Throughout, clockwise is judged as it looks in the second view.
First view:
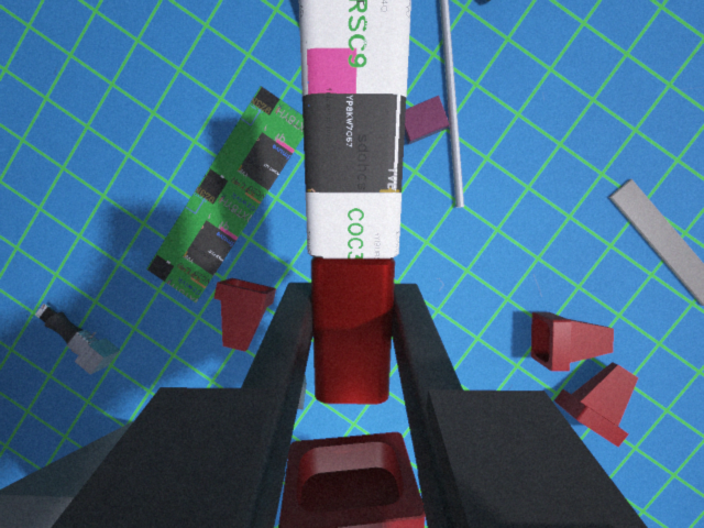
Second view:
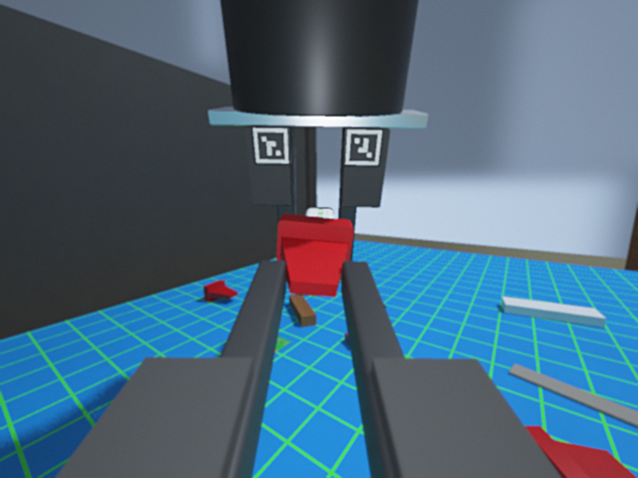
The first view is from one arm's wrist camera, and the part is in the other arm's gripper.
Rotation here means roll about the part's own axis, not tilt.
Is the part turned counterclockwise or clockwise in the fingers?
clockwise
